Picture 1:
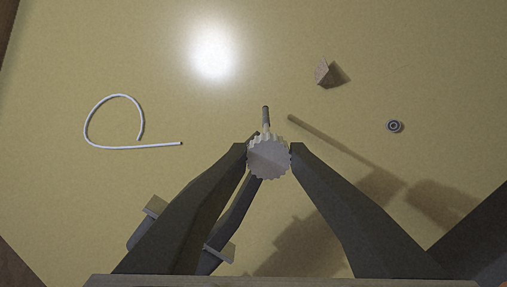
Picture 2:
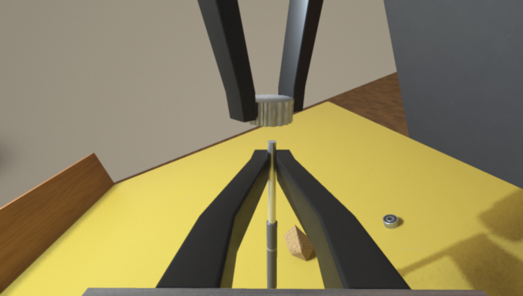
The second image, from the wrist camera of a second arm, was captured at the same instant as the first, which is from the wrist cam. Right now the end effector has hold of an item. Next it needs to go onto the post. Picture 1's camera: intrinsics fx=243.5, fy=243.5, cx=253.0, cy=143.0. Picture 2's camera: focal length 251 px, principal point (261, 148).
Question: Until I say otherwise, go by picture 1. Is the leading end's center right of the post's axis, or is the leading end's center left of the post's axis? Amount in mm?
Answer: 0.4 mm right
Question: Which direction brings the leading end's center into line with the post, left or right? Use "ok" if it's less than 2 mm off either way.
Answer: ok
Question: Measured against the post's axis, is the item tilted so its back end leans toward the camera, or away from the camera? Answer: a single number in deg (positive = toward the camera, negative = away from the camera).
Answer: -1
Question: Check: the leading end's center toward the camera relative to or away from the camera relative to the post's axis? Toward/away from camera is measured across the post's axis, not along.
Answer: Toward
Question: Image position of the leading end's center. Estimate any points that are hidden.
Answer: (268, 151)
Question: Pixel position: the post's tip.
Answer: (267, 148)
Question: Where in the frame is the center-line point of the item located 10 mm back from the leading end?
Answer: (268, 157)
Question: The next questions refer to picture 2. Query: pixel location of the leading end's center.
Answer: (269, 120)
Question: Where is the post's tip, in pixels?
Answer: (272, 141)
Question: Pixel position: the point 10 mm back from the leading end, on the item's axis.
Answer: (269, 105)
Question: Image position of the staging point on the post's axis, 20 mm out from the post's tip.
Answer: (272, 112)
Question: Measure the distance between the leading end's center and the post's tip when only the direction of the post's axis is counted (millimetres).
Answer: 14.1
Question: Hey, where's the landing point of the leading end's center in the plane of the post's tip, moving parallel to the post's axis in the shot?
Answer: (269, 140)
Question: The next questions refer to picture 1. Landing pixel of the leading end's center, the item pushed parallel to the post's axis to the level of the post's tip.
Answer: (267, 144)
